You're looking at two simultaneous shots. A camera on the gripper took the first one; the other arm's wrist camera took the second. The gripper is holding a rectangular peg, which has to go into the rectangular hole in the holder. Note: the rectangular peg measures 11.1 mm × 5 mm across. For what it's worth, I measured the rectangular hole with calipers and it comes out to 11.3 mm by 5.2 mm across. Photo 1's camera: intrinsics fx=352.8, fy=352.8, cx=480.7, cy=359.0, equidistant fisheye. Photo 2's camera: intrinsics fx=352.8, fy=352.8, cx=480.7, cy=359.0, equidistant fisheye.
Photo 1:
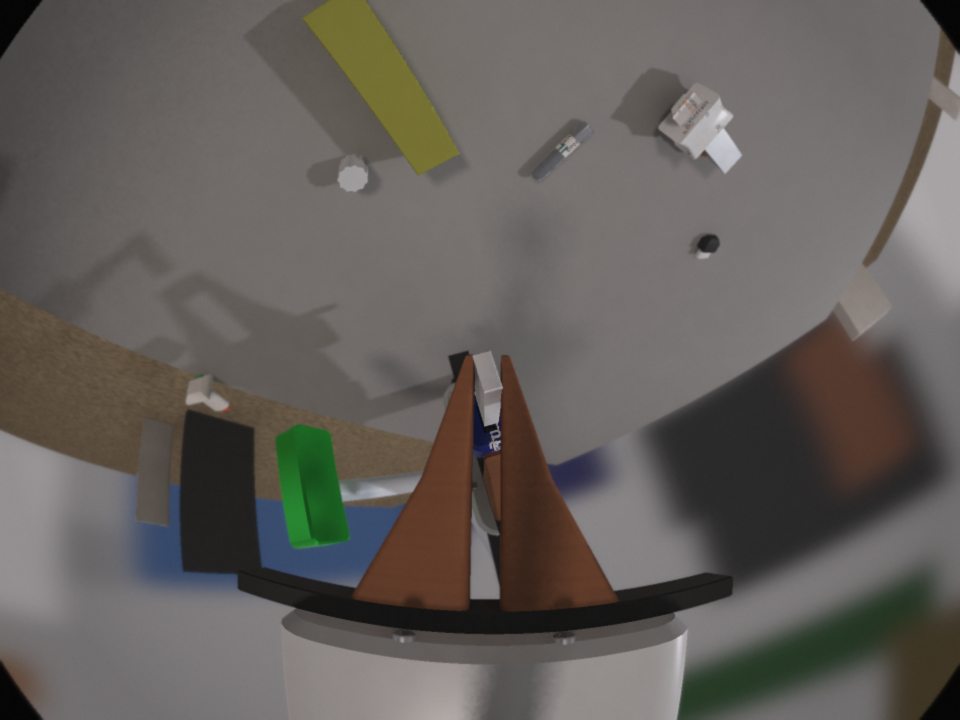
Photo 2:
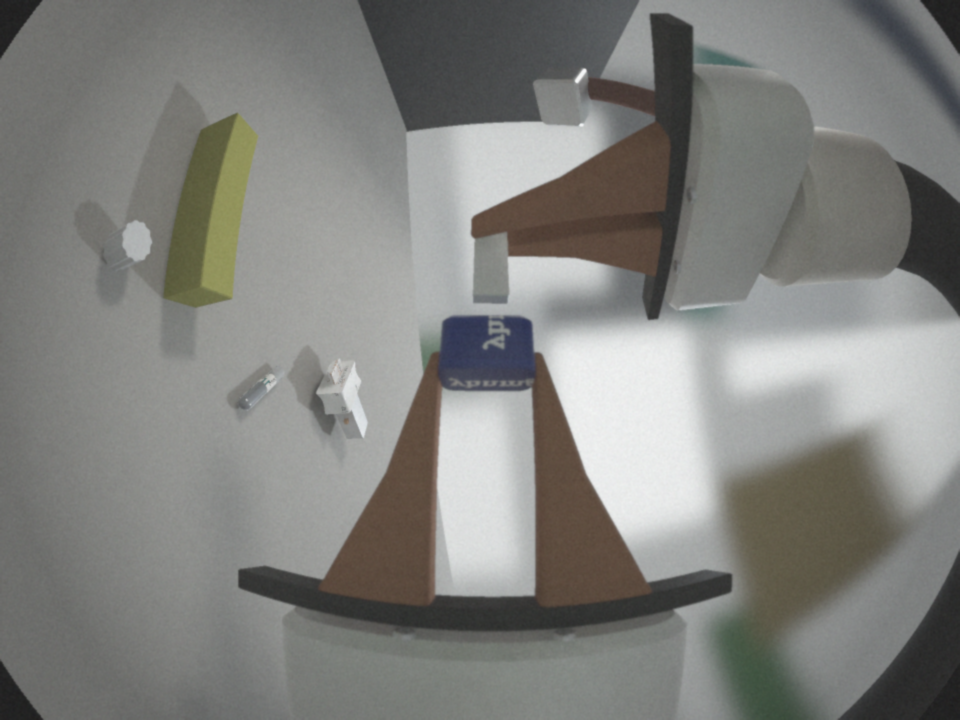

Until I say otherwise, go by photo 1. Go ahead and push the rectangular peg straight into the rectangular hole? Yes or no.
Yes. It's lined up and straight, so slide it straight in.
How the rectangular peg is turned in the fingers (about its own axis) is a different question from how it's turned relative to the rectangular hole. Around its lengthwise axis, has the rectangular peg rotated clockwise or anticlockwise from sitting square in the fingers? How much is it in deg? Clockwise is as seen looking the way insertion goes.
Anticlockwise, 17°
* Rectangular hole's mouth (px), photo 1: (486, 417)
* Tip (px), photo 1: (487, 410)
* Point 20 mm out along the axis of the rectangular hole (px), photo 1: (487, 400)
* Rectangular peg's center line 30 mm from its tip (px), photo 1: (487, 377)
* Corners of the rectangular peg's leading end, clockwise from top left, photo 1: (475, 397), (489, 393), (498, 422), (484, 426)
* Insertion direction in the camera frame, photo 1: [0.01, 0.43, 0.91]
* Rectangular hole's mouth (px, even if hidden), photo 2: (490, 328)
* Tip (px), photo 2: (491, 299)
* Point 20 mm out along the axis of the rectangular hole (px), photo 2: (490, 274)
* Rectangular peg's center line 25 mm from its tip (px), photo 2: (490, 241)
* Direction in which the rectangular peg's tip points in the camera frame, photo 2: [-0.01, 0.91, -0.42]
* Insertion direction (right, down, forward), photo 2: [-0.01, 0.91, -0.42]
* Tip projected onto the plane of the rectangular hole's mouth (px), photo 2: (491, 328)
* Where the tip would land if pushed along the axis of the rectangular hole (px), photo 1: (486, 417)
